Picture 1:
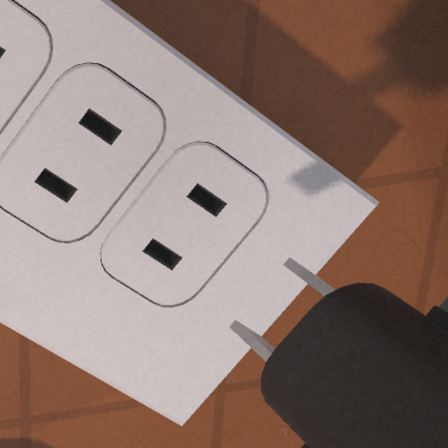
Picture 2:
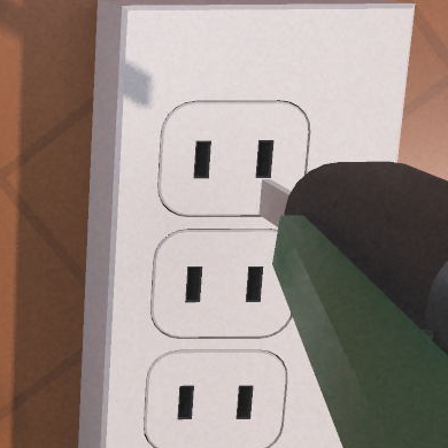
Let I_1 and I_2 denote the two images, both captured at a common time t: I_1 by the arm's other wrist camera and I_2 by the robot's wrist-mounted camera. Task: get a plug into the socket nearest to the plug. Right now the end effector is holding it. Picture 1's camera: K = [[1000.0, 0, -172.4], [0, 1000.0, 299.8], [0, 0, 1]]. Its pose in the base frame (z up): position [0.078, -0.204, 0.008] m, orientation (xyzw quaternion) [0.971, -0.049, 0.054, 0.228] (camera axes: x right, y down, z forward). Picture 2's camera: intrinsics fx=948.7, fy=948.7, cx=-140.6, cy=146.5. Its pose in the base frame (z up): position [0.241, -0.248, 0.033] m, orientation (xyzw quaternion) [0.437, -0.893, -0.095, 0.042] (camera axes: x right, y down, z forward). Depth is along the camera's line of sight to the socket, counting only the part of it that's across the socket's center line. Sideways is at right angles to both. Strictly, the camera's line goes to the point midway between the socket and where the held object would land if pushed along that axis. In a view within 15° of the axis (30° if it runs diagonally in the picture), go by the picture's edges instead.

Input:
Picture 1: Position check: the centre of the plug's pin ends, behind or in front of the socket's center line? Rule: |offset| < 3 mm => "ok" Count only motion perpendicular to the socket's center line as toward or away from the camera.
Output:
ok
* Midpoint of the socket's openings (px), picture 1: (184, 227)
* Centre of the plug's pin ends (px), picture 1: (271, 300)
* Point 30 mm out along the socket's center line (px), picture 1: (267, 297)
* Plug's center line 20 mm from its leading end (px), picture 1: (344, 361)
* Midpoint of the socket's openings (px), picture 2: (233, 159)
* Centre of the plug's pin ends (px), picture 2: (300, 196)
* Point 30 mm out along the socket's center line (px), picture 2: (298, 197)
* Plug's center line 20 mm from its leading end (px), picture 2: (359, 229)
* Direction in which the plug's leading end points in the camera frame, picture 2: [0.01, -0.20, 0.98]
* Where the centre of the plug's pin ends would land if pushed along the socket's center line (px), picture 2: (233, 157)
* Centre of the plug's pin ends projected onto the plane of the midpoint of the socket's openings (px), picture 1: (185, 228)
